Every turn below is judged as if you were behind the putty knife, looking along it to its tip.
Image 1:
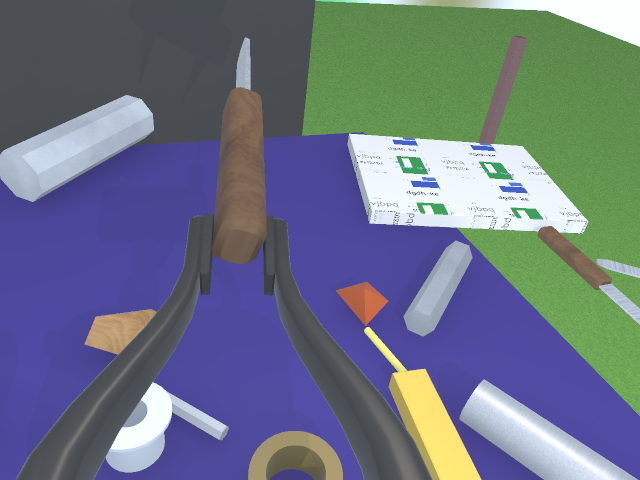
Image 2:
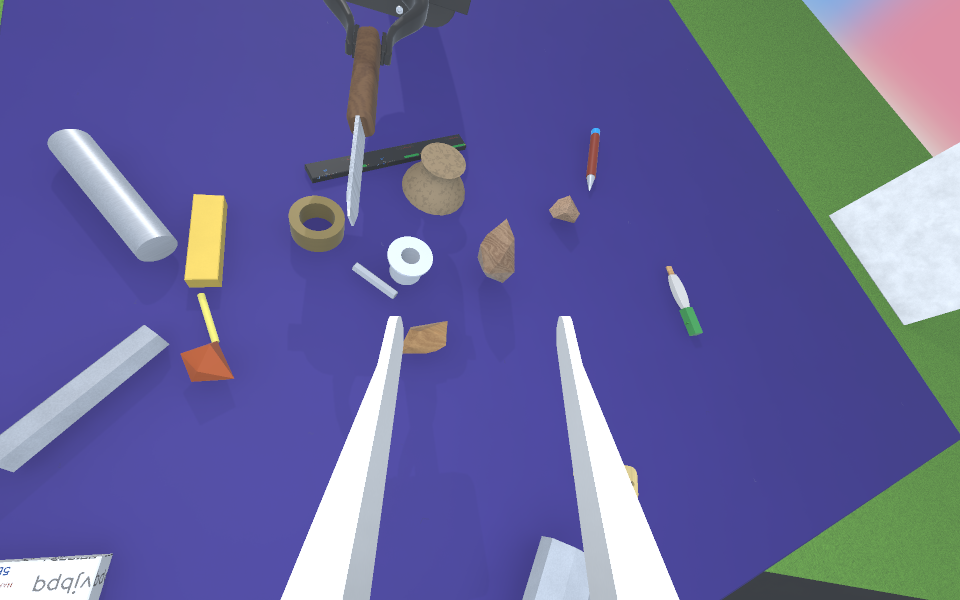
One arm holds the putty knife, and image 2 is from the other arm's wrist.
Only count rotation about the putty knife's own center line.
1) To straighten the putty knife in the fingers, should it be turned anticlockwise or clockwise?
Anticlockwise
